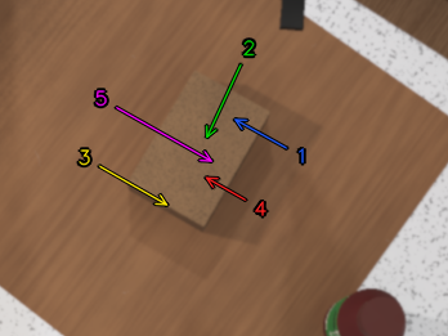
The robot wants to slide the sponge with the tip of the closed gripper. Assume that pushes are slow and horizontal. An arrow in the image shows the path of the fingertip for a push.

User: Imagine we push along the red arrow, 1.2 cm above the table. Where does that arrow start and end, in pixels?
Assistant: From (245, 199) to (206, 178)

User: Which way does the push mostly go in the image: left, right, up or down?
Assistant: left

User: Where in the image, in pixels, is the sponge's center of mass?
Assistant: (198, 151)

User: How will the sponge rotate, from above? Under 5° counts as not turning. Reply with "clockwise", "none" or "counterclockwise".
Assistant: clockwise
